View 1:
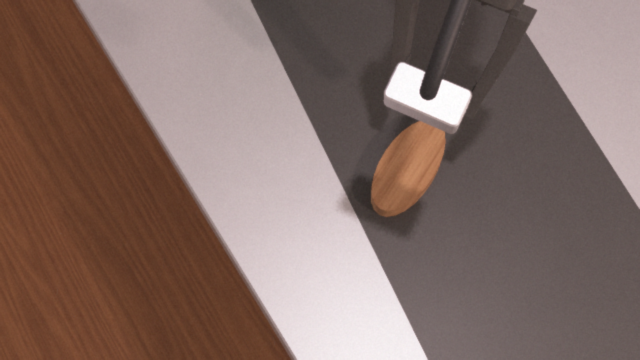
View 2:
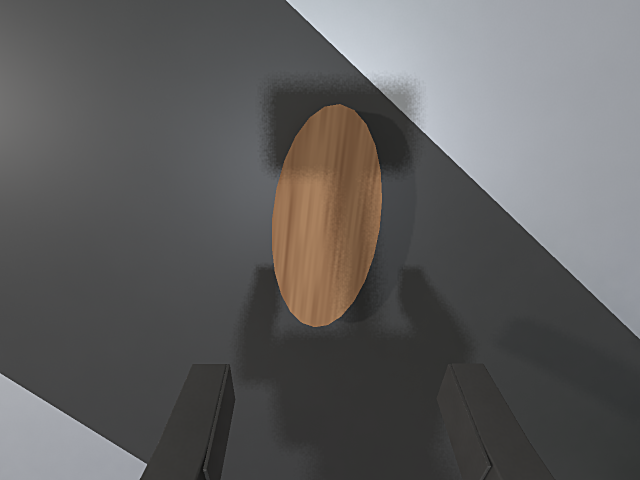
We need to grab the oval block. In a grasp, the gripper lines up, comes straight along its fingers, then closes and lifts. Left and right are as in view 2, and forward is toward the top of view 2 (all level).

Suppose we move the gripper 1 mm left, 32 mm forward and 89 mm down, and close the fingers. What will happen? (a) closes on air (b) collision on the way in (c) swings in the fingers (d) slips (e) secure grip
e

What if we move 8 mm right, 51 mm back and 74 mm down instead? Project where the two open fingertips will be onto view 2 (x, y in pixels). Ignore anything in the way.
[281, 382] and [398, 382]

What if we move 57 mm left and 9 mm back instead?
[36, 414] and [249, 412]
